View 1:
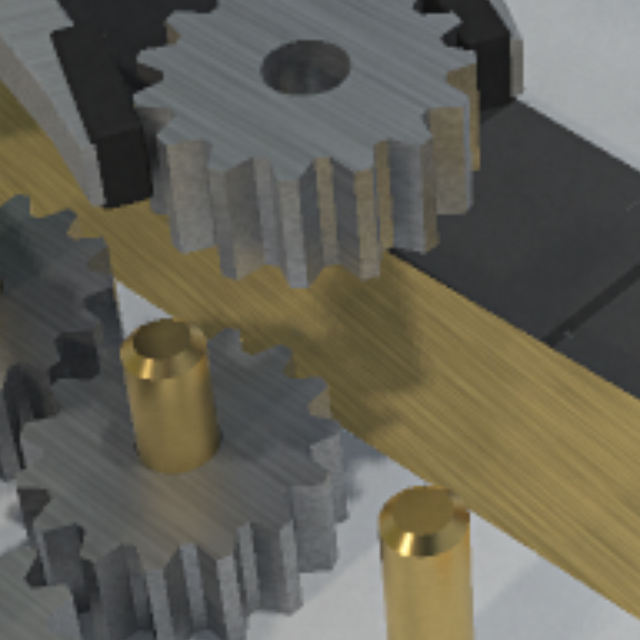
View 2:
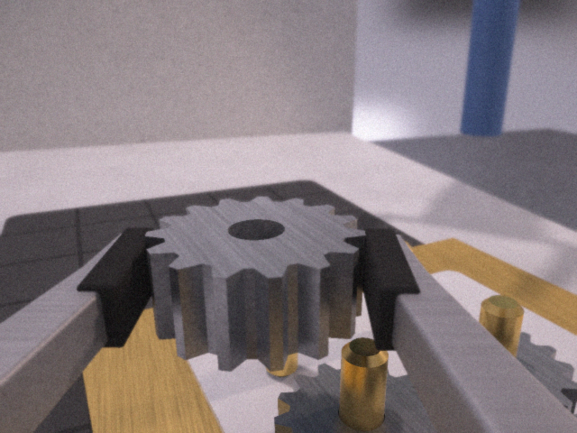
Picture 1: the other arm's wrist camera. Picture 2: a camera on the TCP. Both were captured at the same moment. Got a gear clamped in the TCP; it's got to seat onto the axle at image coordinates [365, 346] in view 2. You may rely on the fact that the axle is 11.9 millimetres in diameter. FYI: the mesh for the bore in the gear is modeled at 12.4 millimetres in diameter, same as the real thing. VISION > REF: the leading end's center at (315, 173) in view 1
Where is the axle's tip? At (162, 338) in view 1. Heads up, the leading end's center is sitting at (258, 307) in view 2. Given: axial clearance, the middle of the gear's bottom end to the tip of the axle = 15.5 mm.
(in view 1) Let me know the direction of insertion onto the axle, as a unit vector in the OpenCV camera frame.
[-0.03, 0.79, 0.61]
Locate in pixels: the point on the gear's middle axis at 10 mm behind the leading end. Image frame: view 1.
(310, 119)
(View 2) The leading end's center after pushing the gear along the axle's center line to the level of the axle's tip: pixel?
(260, 364)
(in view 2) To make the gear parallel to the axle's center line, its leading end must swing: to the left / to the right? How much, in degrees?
0 deg
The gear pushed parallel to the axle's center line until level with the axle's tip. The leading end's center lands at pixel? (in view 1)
(323, 253)
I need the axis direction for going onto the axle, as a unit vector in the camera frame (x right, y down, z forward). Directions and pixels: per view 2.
[0.00, 0.94, 0.33]
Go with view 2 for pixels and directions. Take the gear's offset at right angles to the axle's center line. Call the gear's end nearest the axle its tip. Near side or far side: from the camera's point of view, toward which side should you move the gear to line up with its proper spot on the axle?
Far side
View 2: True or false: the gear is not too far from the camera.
True
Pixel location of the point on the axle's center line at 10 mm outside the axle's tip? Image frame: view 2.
(367, 311)
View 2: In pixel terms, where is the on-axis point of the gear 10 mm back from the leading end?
(257, 267)
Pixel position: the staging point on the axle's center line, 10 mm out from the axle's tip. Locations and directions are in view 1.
(153, 287)
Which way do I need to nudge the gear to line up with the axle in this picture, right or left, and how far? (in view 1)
Left, 24.0 mm
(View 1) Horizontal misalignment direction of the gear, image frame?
right
